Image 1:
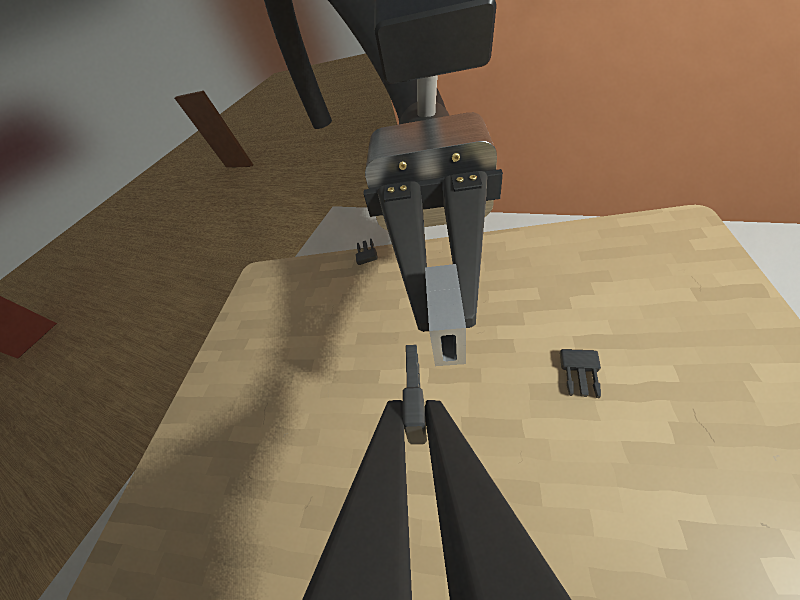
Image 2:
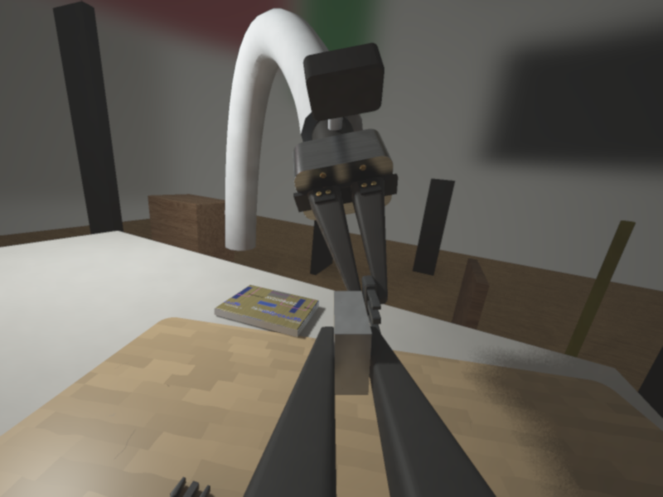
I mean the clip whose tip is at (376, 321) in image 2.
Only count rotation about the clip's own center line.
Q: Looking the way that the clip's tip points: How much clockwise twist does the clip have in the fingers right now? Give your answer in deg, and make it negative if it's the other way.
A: -7
